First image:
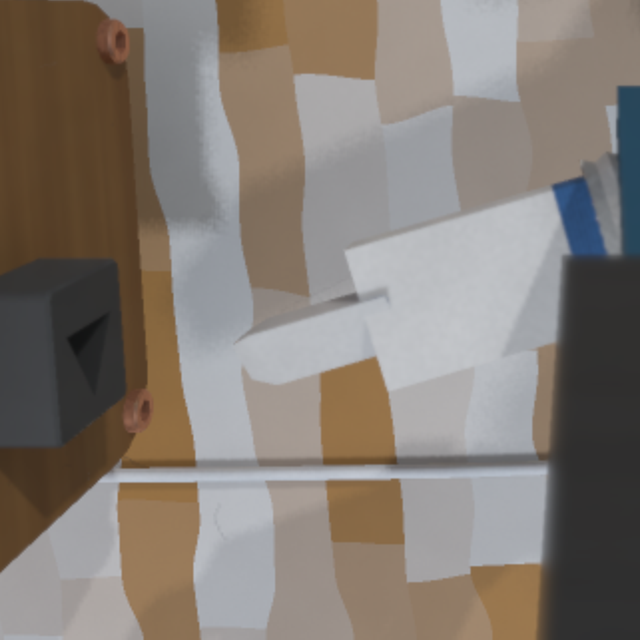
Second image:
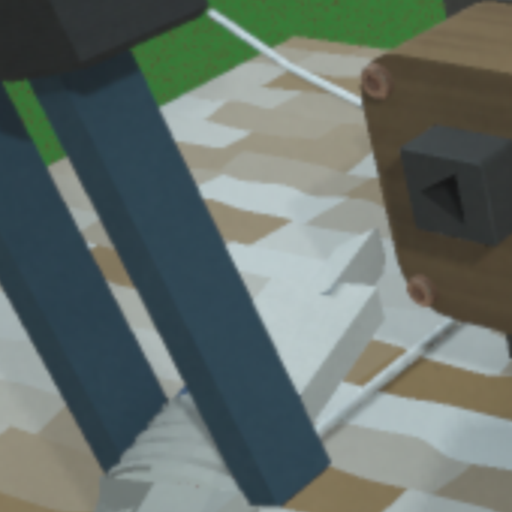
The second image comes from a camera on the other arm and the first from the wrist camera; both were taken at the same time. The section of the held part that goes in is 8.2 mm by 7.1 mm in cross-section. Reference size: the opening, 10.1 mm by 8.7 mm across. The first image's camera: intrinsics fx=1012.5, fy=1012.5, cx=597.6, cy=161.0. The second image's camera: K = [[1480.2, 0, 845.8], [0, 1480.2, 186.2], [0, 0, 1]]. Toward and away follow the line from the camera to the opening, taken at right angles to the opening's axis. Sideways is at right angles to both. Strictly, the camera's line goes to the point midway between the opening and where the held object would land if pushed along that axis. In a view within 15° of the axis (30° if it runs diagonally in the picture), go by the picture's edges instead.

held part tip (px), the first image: x=242, y=352
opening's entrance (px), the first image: x=91, y=348
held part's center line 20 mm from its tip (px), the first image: x=414, y=302
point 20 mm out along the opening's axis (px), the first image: x=266, y=348
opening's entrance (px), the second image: x=447, y=197
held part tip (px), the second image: x=372, y=240
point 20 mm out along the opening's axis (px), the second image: x=364, y=255
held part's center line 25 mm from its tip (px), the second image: x=296, y=341
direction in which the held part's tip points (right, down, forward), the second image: [0.17, -0.55, 0.82]
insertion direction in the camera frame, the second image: [0.43, -0.44, 0.78]
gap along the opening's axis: 17.9 mm
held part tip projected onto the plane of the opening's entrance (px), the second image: x=445, y=189
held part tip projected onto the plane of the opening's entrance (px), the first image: x=84, y=352

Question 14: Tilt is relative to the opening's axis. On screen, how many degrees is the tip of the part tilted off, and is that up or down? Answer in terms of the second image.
13.3°, up

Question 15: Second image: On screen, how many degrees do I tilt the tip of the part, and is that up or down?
13.3°, down

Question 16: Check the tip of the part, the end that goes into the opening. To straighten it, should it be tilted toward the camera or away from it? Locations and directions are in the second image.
Toward the camera

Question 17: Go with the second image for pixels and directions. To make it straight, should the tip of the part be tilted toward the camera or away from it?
The tip should be tilted 9.6° toward the camera.

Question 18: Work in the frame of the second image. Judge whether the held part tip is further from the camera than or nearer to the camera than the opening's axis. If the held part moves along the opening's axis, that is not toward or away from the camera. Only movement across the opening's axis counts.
nearer

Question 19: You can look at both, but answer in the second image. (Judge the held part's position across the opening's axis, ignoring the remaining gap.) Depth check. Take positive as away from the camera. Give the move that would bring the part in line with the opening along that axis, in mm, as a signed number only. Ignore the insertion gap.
+0.9

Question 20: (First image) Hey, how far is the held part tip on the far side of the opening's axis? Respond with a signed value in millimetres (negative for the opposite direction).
-1.5

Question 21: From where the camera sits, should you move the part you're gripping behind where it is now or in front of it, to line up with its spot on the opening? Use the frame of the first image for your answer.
Behind
